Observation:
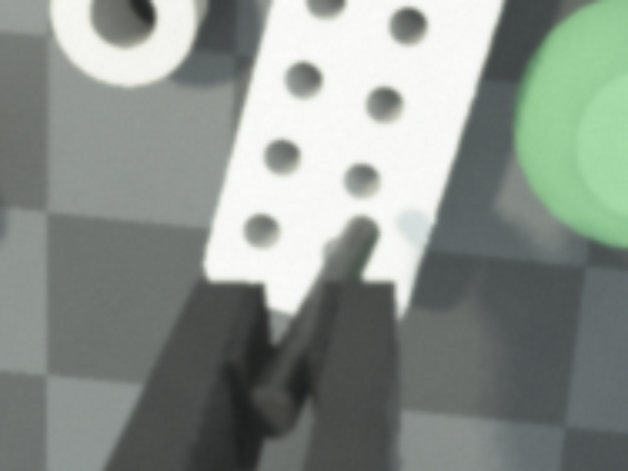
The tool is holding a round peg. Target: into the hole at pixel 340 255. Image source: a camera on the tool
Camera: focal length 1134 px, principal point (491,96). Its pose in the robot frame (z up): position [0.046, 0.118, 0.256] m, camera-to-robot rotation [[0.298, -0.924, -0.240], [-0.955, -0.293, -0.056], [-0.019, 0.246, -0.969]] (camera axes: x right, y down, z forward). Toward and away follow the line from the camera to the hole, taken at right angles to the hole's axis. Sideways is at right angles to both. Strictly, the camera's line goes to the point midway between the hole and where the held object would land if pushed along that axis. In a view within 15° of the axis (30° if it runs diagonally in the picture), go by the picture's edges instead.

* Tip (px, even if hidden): (362,230)
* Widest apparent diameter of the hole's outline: 41 px
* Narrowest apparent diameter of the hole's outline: 38 px
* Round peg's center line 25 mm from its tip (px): (335,284)
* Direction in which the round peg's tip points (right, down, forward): [0.07, -0.24, 0.97]
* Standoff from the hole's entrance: 20 mm
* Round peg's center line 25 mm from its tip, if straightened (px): (343,284)
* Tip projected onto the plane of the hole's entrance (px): (375,195)
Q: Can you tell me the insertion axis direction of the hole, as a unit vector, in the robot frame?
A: [0.00, 0.00, -1.00]
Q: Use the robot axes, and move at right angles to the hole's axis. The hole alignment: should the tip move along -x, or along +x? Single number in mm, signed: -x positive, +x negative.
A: +15
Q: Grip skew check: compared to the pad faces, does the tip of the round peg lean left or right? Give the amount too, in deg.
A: Right, 4.1 degrees
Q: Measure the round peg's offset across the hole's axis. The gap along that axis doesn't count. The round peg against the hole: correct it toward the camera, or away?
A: away
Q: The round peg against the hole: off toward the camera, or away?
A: toward the camera
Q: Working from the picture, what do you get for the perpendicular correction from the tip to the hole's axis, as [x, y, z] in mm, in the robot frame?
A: [-15.0, 3.5, 0.0]
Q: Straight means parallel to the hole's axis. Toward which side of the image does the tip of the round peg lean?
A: Right
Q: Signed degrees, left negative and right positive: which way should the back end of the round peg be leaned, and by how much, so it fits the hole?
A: +2.9°
